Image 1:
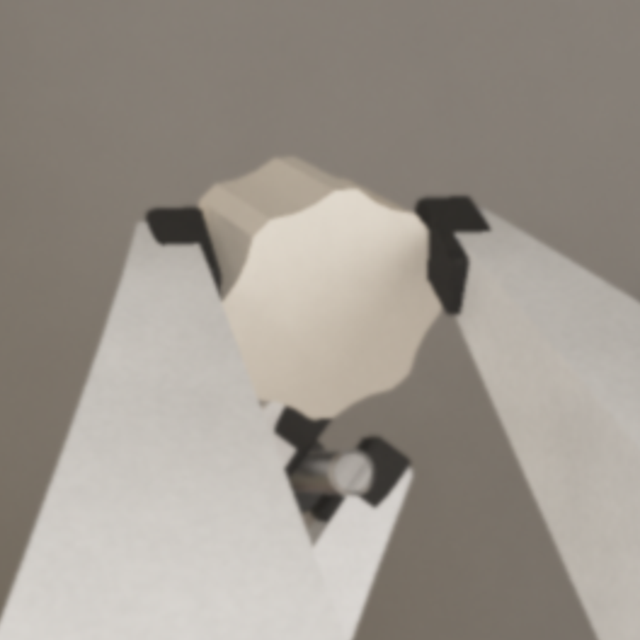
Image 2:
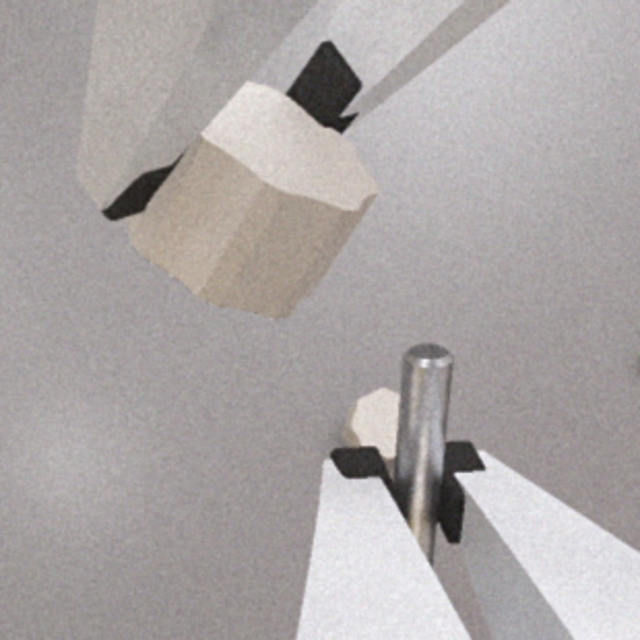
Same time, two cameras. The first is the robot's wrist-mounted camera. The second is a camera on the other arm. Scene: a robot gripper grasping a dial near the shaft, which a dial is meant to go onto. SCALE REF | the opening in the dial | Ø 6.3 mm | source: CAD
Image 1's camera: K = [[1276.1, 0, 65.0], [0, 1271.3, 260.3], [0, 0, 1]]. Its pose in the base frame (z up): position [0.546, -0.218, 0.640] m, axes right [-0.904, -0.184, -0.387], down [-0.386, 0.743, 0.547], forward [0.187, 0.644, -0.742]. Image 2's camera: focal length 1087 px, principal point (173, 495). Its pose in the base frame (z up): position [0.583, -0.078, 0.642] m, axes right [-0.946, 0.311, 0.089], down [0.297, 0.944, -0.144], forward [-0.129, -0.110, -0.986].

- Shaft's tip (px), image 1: (352, 472)
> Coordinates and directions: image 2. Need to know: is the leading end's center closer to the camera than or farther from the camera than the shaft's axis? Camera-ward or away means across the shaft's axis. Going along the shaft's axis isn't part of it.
Farther
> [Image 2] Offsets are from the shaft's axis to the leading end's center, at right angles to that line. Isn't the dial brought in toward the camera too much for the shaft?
No
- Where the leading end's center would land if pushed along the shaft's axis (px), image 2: (215, 320)
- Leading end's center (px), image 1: (274, 264)
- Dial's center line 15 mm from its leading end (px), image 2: (272, 144)
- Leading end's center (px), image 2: (213, 247)
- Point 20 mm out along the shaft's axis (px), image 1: (397, 472)
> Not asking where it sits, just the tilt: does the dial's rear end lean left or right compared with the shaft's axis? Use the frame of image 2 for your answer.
Right
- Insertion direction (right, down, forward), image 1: [-0.03, 0.16, 0.99]
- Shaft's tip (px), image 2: (428, 351)
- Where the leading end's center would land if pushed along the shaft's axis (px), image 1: (260, 276)
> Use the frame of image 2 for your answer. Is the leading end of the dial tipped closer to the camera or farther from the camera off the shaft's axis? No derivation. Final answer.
Farther
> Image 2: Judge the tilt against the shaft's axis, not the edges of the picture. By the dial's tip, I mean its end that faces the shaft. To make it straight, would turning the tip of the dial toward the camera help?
Yes
